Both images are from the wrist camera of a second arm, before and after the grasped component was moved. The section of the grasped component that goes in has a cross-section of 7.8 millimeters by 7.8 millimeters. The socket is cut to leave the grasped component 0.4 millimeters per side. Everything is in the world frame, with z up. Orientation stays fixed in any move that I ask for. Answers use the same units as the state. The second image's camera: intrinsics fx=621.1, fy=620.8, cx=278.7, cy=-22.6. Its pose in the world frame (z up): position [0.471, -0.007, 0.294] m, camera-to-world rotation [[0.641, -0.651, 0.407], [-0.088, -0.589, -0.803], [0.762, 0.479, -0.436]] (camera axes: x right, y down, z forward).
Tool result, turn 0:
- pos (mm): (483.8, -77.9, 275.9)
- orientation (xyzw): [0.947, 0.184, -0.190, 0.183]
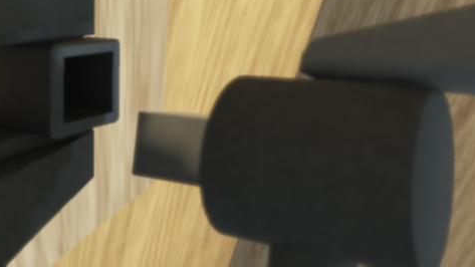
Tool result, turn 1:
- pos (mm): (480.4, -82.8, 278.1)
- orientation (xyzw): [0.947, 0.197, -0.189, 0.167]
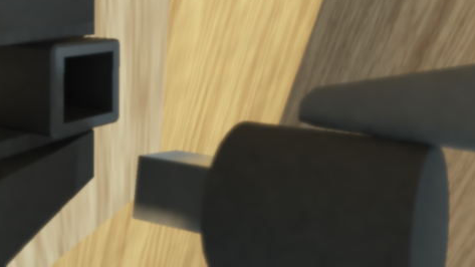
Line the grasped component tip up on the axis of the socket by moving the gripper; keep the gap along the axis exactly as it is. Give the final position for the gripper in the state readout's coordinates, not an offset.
(486.0, -72.5, 271.9)

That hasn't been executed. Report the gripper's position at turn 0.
(483.8, -77.9, 275.9)

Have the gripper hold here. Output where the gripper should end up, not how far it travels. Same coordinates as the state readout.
(480.4, -82.8, 278.1)
